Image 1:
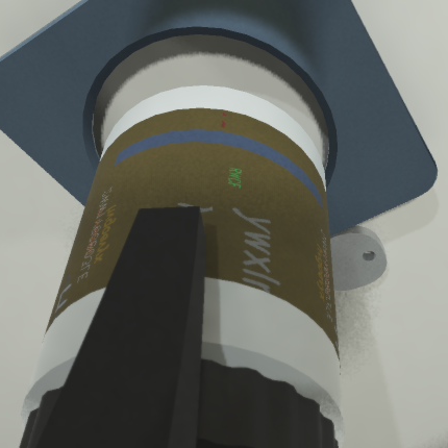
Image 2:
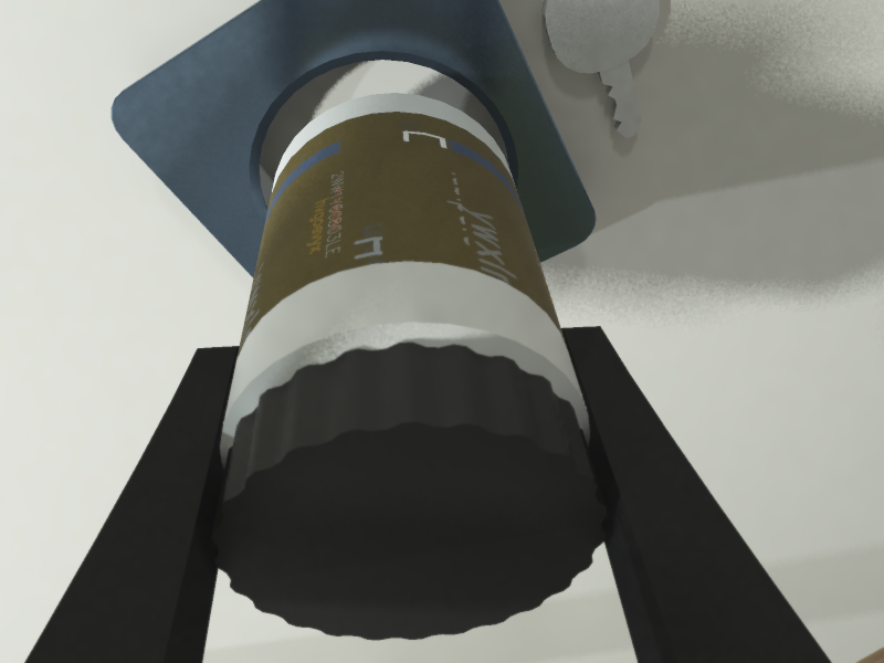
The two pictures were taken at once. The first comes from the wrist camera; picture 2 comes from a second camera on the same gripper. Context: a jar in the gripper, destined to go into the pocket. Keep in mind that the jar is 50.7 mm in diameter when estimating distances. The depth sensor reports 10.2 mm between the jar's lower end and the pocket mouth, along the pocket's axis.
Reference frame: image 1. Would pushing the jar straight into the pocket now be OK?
Yes. It's lined up and straight, so guide it straight in.
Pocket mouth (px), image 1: (213, 150)
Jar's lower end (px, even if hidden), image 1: (216, 182)
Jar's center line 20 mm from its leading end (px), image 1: (209, 240)
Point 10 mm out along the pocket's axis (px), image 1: (210, 176)
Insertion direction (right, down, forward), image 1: [-0.04, -0.74, 0.67]
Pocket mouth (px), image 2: (386, 186)
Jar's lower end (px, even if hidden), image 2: (395, 205)
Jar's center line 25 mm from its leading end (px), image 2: (398, 275)
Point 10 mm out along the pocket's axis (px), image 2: (387, 210)
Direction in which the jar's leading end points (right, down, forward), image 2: [-0.08, -0.66, 0.75]
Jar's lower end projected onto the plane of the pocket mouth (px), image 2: (393, 181)
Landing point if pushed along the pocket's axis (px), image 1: (218, 156)
